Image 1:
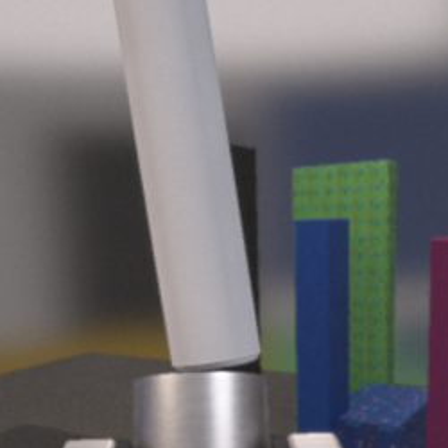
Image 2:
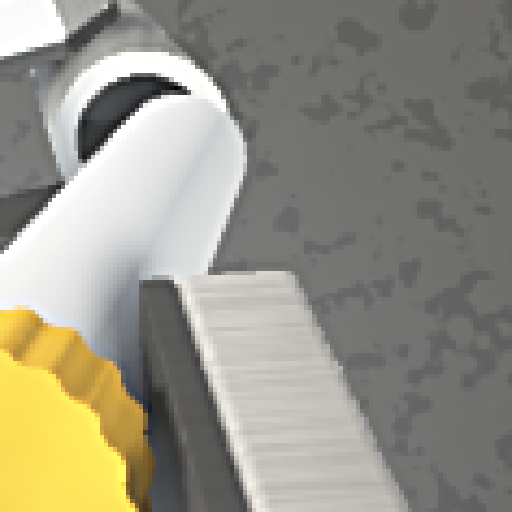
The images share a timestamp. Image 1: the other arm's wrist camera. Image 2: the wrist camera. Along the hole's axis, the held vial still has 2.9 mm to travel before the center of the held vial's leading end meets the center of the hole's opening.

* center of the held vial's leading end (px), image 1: (217, 363)
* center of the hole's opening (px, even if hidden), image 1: (200, 380)
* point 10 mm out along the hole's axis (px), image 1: (198, 317)
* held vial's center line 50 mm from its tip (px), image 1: (167, 50)
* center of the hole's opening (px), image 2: (142, 137)
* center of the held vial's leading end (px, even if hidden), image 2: (183, 155)
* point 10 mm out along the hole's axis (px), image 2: (153, 157)
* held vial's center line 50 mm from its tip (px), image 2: (116, 260)
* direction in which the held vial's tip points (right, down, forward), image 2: [0.23, -0.12, 0.97]
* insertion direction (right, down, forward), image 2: [-0.03, -0.17, 0.99]
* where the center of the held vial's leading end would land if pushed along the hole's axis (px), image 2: (179, 149)
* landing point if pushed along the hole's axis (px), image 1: (217, 382)

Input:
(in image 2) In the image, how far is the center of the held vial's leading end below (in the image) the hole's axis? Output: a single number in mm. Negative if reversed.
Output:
+1.4

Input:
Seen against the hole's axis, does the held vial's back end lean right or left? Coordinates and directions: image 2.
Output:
left

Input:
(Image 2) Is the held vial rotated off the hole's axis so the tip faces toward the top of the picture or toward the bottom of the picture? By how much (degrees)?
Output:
down, 3°

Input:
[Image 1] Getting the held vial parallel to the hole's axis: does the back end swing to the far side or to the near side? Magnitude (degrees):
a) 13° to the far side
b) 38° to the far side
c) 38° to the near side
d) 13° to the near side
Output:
a

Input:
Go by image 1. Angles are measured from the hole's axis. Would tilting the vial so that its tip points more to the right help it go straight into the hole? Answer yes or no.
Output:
no
